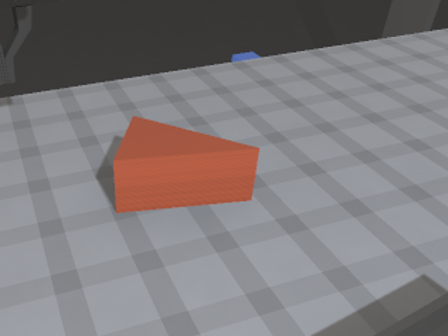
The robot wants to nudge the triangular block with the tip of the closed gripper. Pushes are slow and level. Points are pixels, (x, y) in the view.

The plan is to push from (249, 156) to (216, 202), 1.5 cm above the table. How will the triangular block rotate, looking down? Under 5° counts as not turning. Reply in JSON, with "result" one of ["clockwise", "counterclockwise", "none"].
{"result": "clockwise"}
